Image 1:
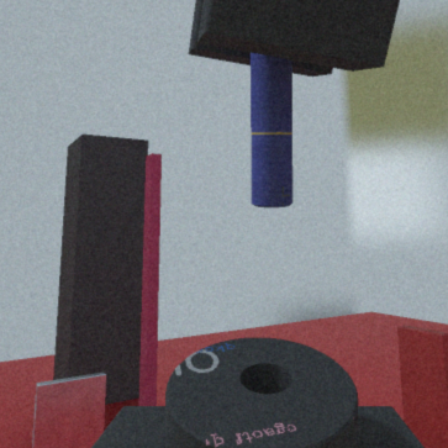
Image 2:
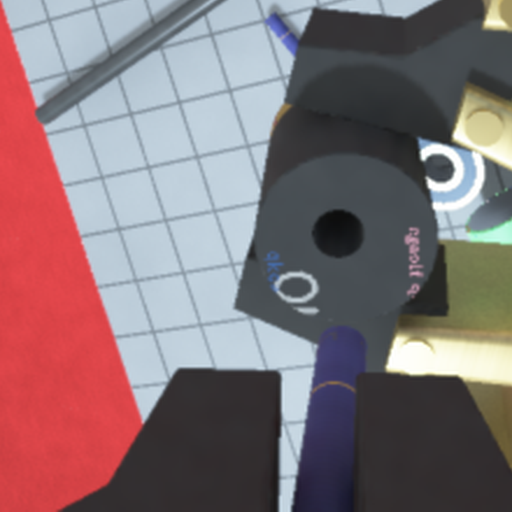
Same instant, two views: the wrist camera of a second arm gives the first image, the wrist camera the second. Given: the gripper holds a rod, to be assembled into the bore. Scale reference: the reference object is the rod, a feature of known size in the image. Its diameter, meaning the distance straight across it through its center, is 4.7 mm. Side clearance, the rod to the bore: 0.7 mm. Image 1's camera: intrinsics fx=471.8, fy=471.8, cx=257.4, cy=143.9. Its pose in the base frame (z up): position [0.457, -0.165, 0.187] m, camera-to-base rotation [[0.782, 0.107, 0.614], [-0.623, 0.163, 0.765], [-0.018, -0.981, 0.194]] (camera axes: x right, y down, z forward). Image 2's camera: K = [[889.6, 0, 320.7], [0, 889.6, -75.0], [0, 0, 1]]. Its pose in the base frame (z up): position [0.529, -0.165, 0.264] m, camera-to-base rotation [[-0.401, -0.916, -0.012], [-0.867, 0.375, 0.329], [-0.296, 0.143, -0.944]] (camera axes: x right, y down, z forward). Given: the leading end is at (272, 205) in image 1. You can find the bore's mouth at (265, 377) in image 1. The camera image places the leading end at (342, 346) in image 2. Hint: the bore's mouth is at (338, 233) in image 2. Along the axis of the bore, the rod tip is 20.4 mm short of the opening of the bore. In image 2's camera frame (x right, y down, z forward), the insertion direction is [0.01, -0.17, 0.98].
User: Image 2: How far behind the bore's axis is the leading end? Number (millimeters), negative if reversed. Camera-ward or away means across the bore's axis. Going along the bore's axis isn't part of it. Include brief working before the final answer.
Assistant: Image 2: leading end at (342, 346), bore at (338, 233)
Image 1: leading end at (272, 205), bore at (265, 377)
Let g be the gap along the axis, d the offset away from image 2's camera, and s the offset to the right in image 2
s ≈ 0.2 mm
In image 2 it looks 9.9 mm out along the axis: 0.49 g + 0.87 d = 9.9
In image 1 it looks 17.3 mm out along the axis: 0.85 g - 0.15 d - 0.5 s = 17.3
Solving: g = 20.4 mm, d = -0.1 mm
Final answer: -0.1
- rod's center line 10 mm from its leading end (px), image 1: (271, 115)
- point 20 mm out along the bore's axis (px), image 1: (270, 208)
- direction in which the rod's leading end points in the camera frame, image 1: [0.01, 1.00, 0.01]
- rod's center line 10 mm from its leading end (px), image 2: (333, 424)
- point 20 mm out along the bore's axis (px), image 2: (340, 343)
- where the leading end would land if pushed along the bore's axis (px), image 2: (340, 233)
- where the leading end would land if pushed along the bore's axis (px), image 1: (266, 379)
